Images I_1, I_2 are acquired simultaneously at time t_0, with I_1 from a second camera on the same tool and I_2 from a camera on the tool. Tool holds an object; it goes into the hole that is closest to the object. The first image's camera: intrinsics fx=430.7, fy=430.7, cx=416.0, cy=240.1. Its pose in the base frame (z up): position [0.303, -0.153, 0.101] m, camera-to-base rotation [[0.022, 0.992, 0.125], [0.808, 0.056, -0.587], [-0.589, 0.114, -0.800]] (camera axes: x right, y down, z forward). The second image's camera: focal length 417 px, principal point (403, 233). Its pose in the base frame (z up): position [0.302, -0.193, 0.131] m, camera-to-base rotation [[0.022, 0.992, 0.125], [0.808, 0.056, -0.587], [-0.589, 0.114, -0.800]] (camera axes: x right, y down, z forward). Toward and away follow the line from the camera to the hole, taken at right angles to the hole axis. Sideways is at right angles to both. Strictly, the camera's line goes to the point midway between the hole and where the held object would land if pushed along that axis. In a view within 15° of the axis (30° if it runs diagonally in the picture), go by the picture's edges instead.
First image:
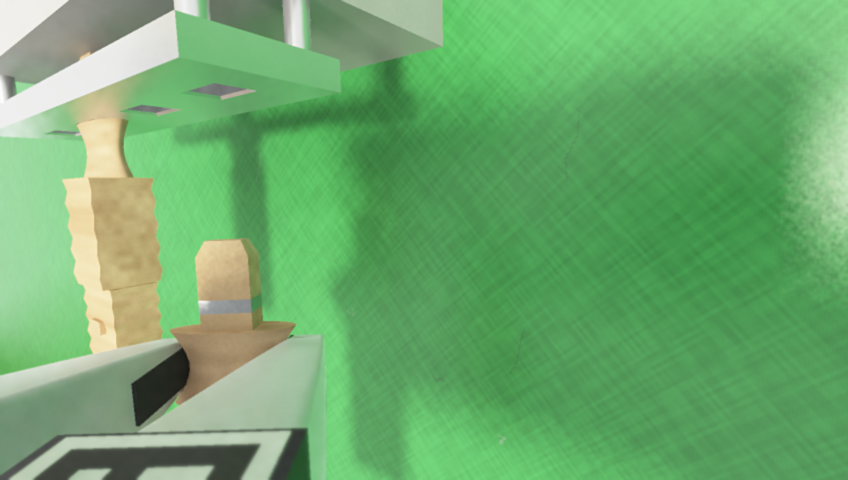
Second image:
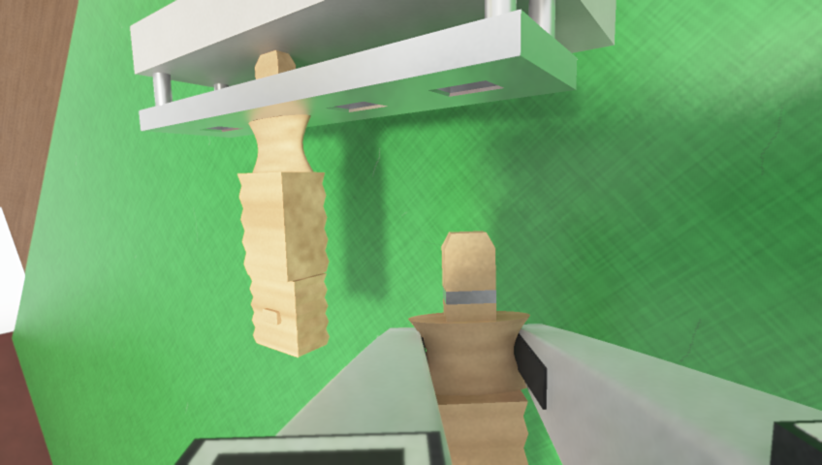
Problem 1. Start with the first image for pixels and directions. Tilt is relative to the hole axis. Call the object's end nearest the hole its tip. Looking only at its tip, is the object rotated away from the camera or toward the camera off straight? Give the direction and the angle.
Away from the camera, 2.4°

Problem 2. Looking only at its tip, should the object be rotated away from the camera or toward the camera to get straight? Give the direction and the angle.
Toward the camera, 2.4°

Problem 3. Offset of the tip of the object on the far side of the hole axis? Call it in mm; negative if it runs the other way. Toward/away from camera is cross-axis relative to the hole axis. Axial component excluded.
-1

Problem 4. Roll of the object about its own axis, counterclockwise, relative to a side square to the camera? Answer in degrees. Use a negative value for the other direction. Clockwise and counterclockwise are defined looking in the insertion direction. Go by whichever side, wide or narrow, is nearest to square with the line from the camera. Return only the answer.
+23.2

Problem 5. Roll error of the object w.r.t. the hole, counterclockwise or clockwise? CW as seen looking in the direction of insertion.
Clockwise
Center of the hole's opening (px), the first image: (218, 92)
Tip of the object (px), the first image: (226, 239)
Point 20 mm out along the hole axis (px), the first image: (226, 196)
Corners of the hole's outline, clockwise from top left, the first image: (184, 93), (215, 84), (252, 90), (220, 99)
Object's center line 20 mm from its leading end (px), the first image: (234, 338)
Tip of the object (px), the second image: (467, 232)
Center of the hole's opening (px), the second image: (465, 89)
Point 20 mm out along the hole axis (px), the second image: (466, 190)
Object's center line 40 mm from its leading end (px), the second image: (471, 419)
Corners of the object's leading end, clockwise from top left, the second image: (449, 232), (482, 230), (486, 232), (451, 233)
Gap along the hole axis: 28 mm
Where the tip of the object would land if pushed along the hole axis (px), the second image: (466, 87)
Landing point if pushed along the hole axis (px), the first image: (215, 90)
